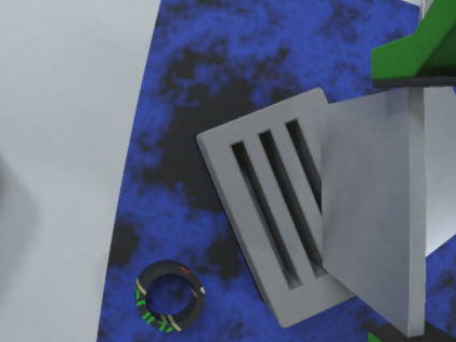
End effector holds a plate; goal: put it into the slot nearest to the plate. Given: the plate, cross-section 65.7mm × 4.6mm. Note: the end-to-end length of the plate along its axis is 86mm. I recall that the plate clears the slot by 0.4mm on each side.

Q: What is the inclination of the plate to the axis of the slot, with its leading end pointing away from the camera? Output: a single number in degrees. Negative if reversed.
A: +0.6
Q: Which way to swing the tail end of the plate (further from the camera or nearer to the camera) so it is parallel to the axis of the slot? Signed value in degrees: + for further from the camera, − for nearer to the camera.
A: +0.6
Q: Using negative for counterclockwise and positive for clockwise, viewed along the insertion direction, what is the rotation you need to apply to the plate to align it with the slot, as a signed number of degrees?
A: -20.6°
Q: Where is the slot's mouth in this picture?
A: [320, 195]
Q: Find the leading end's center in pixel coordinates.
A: [326, 187]
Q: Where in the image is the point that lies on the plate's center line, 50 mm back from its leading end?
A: [369, 200]
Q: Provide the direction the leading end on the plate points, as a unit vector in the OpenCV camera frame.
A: [-0.20, 0.05, 0.98]
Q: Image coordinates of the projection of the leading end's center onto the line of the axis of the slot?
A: [326, 196]
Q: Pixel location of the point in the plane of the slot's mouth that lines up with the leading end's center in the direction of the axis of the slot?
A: [320, 185]
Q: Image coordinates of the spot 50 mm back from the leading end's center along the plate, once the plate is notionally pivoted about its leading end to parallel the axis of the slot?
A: [371, 198]
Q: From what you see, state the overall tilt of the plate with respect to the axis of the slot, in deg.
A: 1.0°
